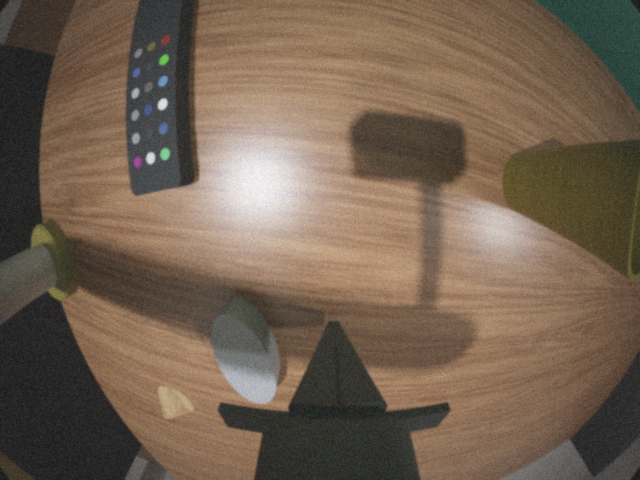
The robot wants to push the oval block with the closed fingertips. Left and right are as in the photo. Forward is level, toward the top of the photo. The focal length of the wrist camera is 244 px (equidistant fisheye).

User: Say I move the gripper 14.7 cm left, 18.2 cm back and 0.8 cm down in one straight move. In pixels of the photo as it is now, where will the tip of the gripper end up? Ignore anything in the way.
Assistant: (209, 424)

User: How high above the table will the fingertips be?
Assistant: 0.1 cm

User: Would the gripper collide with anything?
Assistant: Yes.
